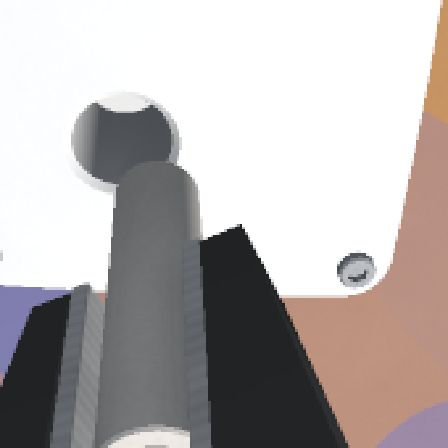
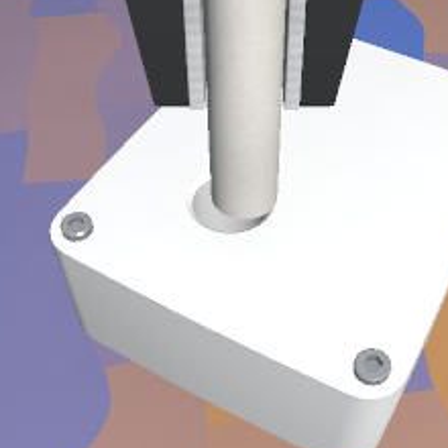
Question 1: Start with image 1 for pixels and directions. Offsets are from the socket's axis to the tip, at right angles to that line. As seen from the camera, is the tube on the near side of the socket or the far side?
far

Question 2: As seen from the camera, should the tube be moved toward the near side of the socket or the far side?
near

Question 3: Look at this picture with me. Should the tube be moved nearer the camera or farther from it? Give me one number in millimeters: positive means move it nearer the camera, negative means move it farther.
+4.0 mm

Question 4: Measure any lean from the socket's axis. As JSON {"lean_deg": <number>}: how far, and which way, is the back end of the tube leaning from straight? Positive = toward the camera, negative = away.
{"lean_deg": 2}

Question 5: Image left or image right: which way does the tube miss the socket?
Image right

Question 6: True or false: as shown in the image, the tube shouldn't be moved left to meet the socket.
False

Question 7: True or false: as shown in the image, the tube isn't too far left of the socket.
True
